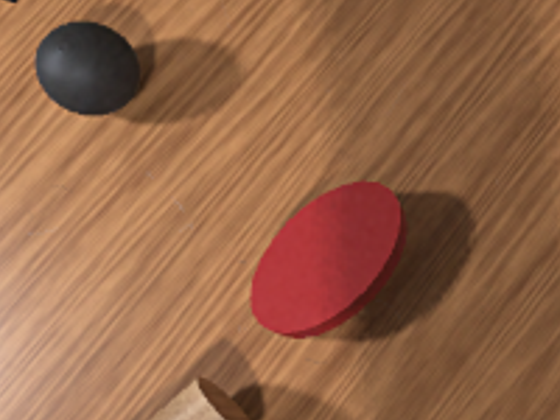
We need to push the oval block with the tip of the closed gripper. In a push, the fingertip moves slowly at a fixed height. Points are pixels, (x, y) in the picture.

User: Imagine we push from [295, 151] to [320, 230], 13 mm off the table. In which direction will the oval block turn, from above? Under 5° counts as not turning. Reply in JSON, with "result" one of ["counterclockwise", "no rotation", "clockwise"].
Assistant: {"result": "no rotation"}
